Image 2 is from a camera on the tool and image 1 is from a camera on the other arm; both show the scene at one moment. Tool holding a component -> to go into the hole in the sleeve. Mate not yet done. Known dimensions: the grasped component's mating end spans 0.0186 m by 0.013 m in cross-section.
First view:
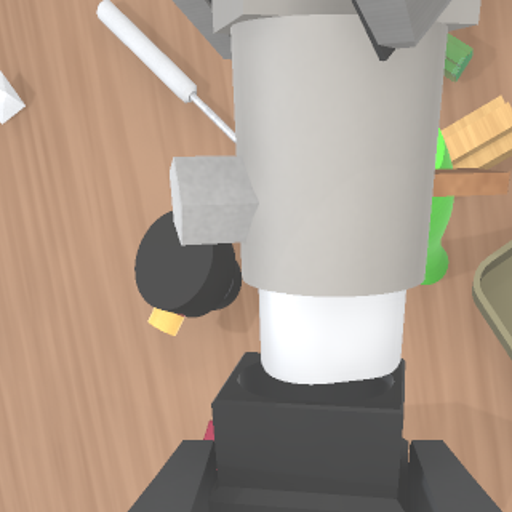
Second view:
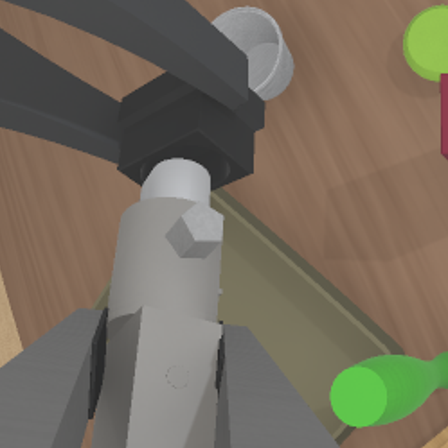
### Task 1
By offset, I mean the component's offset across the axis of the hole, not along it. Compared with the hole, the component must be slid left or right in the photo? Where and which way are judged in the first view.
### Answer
Left
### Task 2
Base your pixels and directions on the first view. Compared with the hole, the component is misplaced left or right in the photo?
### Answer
Right
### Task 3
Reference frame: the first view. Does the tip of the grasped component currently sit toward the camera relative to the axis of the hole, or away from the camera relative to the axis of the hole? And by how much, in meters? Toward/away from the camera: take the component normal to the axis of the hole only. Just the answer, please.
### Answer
0.000 m
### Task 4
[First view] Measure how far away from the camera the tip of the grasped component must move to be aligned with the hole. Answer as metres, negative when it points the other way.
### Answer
0.000
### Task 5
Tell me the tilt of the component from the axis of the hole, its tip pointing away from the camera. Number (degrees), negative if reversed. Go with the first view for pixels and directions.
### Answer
-1
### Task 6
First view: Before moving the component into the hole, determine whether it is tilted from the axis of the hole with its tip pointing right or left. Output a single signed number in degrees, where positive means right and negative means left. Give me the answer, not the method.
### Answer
0
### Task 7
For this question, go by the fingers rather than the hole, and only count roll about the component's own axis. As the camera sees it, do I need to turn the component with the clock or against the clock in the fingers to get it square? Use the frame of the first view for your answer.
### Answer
against
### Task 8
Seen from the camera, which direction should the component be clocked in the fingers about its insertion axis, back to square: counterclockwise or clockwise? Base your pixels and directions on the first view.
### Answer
counterclockwise
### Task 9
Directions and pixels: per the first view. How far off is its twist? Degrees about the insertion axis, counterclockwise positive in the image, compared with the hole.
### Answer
+25
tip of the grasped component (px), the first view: [331, 365]
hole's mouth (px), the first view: [315, 377]
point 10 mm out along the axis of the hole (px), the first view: [315, 303]
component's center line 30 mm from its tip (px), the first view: [337, 100]
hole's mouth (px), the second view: [184, 172]
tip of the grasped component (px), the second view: [175, 182]
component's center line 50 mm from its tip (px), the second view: [152, 403]
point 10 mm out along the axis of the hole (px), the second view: [179, 209]
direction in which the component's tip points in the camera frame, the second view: [0.09, -0.90, 0.43]
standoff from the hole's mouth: 0.002 m
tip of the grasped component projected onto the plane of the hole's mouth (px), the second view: [176, 175]
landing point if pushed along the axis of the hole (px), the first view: [331, 378]
